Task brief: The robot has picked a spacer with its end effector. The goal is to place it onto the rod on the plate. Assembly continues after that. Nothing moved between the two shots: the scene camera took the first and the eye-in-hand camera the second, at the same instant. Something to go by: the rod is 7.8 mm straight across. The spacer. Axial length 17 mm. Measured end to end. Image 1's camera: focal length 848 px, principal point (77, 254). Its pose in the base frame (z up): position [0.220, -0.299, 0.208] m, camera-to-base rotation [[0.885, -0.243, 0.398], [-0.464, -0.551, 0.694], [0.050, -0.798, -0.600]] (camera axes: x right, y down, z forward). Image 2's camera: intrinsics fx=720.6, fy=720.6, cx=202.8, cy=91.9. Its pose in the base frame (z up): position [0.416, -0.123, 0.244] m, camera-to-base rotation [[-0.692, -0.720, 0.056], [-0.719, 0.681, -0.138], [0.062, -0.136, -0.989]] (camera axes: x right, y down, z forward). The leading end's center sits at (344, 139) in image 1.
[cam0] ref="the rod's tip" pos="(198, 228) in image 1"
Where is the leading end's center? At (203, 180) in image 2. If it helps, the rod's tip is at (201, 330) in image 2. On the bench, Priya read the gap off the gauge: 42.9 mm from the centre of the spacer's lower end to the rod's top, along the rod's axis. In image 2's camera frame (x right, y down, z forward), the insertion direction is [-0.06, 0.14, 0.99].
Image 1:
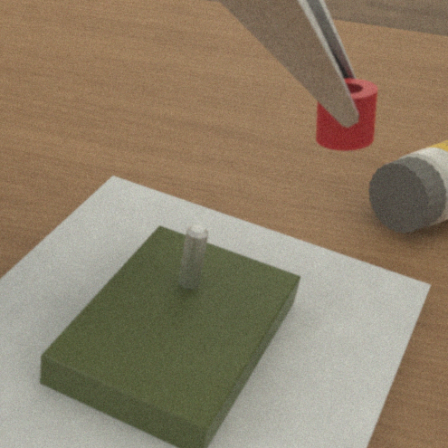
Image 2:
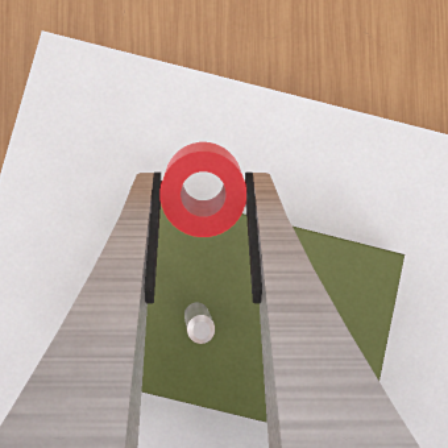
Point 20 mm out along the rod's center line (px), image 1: (206, 180)
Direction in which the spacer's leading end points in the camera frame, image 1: [0.11, 0.86, 0.51]
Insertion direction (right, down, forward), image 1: [-0.05, 0.80, 0.60]
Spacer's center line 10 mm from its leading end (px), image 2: (203, 188)
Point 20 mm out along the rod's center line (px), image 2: (206, 345)
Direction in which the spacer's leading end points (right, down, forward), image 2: [0.00, -0.05, 1.00]
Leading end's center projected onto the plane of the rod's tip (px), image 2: (194, 182)
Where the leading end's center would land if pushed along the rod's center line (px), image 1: (314, 248)

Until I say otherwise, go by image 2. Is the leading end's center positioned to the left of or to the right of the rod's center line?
Left

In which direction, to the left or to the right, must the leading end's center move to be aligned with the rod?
Right

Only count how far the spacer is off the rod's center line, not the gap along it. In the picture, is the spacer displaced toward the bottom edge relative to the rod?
No

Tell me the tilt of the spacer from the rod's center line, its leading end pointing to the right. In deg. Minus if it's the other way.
+3.5

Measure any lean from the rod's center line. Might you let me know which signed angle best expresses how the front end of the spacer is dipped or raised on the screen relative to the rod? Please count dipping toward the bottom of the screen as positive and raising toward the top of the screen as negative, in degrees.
-10.5°

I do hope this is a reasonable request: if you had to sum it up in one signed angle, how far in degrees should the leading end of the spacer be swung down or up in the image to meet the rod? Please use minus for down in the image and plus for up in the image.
-10.5°
